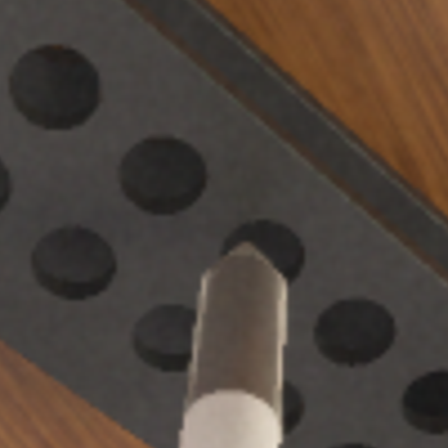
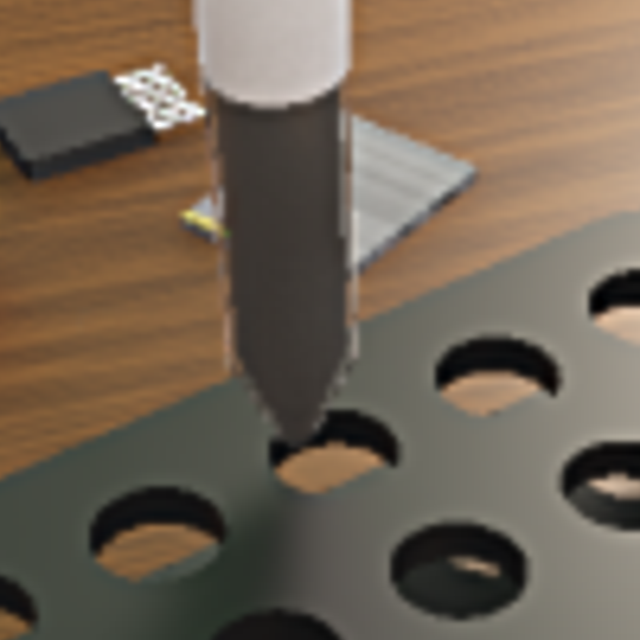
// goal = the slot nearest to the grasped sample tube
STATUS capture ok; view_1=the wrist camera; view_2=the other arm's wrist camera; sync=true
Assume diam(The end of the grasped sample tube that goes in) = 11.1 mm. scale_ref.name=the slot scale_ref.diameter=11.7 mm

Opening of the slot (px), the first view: (262, 257)
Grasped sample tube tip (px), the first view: (246, 251)
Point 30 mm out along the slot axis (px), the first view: (271, 386)
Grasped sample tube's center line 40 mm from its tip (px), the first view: (230, 432)
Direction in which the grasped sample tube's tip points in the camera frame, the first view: [0.06, -0.64, 0.77]
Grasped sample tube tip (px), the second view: (296, 436)
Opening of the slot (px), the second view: (334, 451)
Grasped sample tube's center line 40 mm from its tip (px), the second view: (274, 54)
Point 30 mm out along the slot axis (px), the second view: (331, 168)
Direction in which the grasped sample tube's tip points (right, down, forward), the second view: [0.03, 0.70, 0.71]
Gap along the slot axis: 3 mm
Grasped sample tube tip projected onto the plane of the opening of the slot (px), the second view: (297, 463)
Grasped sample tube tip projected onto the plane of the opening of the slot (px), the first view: (246, 239)
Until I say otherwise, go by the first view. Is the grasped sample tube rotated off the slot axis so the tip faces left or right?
Right
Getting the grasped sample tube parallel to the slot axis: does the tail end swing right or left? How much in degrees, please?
Right, 4°
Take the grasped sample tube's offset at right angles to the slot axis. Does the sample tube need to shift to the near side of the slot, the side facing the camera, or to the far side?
far
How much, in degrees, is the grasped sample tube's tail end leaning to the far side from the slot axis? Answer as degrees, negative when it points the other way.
-1
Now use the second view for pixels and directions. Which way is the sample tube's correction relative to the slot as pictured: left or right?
Right
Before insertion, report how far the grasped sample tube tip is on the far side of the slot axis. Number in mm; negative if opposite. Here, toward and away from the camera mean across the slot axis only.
-2
